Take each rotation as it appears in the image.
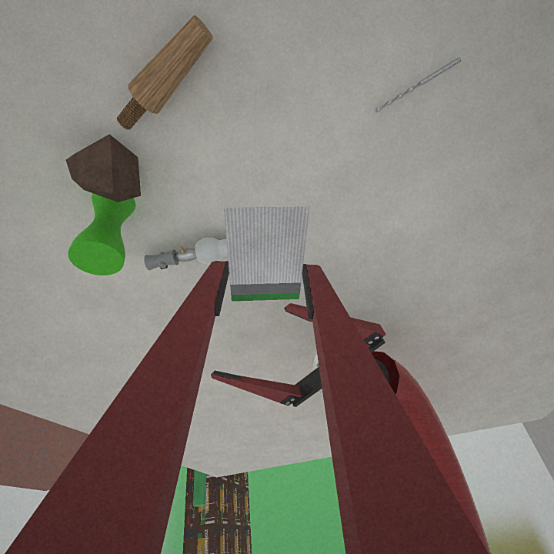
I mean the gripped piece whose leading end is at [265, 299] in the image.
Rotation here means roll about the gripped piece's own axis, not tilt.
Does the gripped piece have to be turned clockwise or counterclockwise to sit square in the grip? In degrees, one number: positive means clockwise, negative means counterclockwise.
5
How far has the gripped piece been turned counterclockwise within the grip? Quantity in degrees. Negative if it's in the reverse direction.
5
